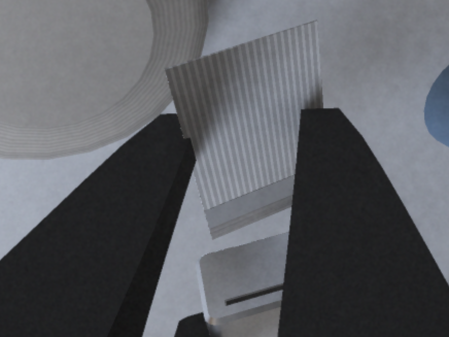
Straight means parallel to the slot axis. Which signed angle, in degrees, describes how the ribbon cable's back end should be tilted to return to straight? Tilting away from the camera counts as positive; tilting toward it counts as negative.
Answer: +6°

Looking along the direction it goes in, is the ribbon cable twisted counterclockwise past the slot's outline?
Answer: Yes.

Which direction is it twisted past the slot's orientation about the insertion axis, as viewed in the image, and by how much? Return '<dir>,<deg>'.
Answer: counterclockwise,10

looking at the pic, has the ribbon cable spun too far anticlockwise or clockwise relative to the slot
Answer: anticlockwise

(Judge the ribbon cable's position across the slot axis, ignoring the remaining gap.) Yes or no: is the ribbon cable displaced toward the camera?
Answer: Yes

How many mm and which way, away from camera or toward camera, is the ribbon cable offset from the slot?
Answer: 2.7 mm toward the camera.

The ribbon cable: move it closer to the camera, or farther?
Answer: Farther

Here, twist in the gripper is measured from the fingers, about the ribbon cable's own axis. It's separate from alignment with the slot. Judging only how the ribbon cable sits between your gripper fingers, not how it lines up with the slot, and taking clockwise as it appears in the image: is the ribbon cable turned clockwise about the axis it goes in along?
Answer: No

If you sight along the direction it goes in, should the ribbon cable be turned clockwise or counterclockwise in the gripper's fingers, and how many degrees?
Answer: Clockwise, 26 degrees
